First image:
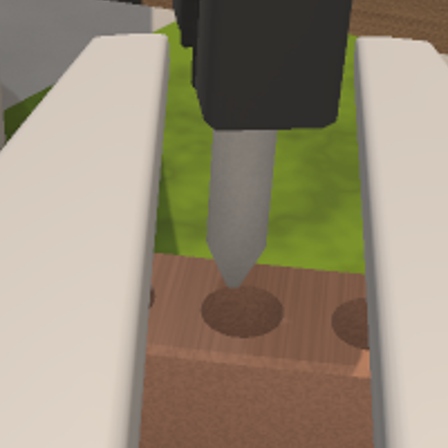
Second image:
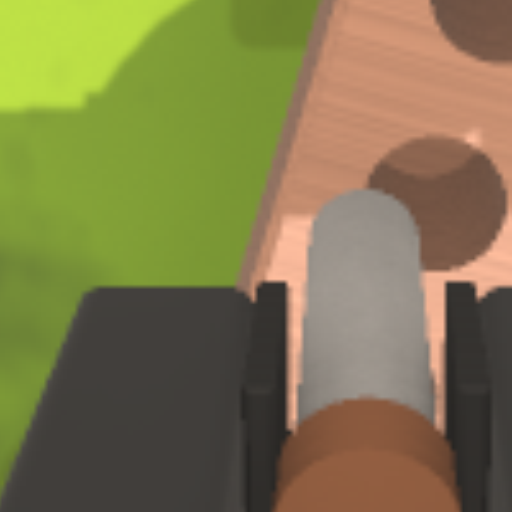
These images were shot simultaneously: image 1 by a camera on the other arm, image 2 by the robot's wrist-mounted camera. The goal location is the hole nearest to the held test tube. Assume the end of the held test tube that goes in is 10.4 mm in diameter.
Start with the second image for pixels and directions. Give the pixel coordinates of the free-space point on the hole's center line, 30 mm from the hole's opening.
(445, 324)
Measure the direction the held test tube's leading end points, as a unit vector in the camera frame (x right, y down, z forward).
[0.01, -0.27, 0.96]
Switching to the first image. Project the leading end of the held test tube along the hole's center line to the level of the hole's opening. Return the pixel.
(233, 285)
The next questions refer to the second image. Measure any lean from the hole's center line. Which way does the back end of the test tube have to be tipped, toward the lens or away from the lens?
Away from the lens
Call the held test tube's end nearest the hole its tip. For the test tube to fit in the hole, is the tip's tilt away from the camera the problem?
Yes
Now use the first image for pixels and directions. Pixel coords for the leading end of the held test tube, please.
(233, 283)
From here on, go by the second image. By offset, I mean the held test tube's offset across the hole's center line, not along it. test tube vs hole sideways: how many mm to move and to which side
7.1 mm, right
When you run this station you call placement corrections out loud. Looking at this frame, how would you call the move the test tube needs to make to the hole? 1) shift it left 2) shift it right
2
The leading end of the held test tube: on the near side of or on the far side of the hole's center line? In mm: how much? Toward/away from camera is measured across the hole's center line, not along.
far side, 0.2 mm
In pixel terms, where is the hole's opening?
(435, 204)
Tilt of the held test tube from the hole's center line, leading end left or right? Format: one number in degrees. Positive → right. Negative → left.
-1
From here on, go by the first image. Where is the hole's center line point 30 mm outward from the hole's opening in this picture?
(249, 163)
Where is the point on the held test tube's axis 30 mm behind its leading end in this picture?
(244, 138)
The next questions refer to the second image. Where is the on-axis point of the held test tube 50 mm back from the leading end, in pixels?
(365, 421)
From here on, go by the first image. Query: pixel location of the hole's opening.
(242, 310)
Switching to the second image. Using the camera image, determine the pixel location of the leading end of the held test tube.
(363, 210)
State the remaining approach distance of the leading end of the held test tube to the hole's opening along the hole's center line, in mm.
0.5 mm
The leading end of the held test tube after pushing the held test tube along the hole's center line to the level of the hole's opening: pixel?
(363, 209)
